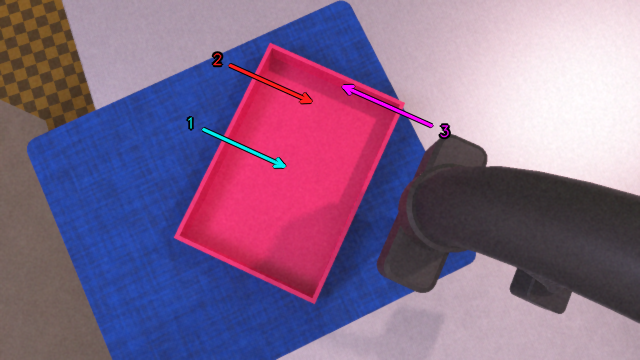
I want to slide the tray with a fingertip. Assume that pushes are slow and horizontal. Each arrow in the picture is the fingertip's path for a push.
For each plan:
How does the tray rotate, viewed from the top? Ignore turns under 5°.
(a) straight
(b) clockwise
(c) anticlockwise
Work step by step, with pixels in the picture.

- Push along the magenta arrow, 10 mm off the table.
Center of mass: (292, 172)
Path: (431, 125) to (344, 86)
Looking along the push, its line passes 106 mm right of the center of mass.
Pushing on the right turns it counterclockwise.
Answer: c
